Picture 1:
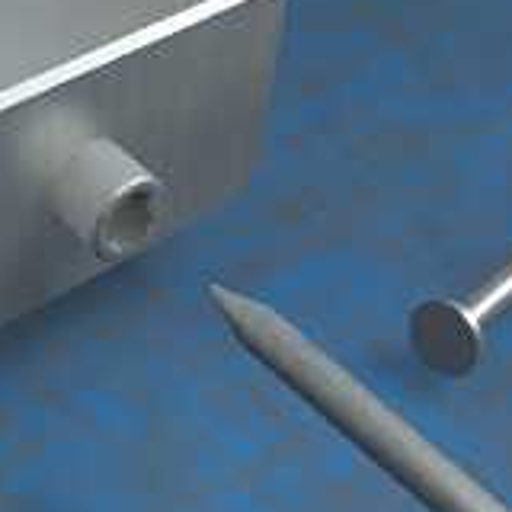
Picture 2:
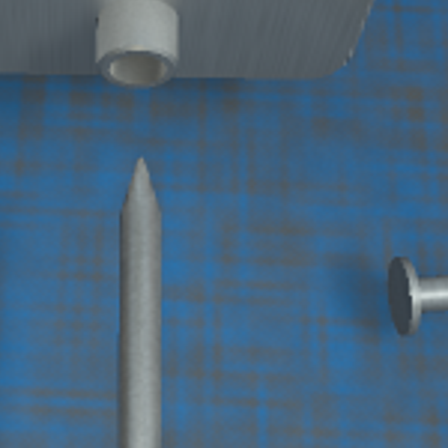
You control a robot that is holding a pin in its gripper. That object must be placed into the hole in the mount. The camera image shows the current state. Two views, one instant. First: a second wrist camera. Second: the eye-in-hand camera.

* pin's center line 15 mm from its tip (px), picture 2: (140, 289)
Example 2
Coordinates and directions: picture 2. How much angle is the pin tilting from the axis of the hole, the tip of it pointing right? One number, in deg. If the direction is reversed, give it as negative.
0
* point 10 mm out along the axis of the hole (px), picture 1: (201, 281)
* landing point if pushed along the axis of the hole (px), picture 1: (133, 221)
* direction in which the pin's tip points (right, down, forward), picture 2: [0.02, -0.91, 0.41]
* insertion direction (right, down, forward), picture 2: [0.01, -0.91, 0.41]
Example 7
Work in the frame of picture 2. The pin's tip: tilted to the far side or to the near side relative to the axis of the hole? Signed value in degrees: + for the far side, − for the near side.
0
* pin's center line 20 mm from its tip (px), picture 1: (362, 418)
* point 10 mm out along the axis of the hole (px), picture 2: (137, 150)
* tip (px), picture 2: (140, 158)
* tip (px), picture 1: (211, 287)
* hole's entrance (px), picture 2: (137, 69)
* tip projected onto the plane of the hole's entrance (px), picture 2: (140, 70)
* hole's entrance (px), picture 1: (131, 221)
